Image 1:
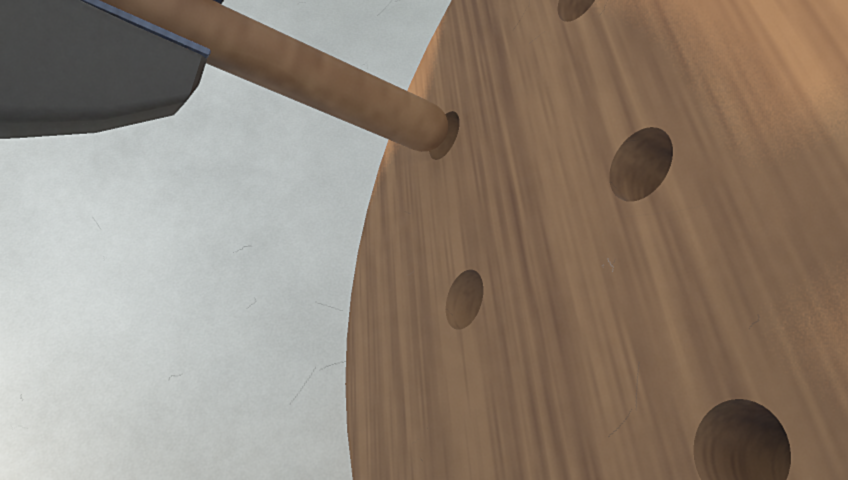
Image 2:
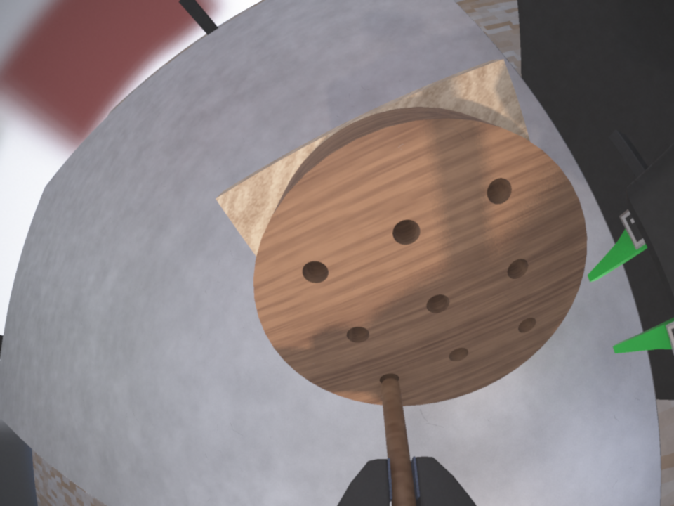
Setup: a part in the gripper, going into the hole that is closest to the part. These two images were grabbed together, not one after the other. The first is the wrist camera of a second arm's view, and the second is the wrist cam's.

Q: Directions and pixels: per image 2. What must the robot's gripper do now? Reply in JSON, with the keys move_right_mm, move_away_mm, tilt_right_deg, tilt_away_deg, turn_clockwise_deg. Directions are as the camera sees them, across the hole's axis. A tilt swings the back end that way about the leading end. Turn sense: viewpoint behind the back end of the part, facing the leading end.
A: {"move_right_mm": 0.0, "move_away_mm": -0.1, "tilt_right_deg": -1, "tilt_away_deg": 0, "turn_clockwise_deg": 0}
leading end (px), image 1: [442, 135]
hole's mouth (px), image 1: [443, 135]
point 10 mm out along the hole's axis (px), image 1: [393, 112]
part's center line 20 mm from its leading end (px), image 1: [336, 88]
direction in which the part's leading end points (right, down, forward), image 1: [0.82, 0.28, 0.50]
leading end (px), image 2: [389, 379]
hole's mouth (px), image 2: [389, 379]
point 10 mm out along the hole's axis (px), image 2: [391, 398]
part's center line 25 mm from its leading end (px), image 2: [395, 428]
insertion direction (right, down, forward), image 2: [0.01, -0.51, 0.86]
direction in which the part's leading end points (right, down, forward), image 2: [0.00, -0.50, 0.86]
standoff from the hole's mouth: 0.2 mm
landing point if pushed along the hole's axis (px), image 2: [389, 379]
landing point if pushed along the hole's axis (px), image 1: [443, 135]
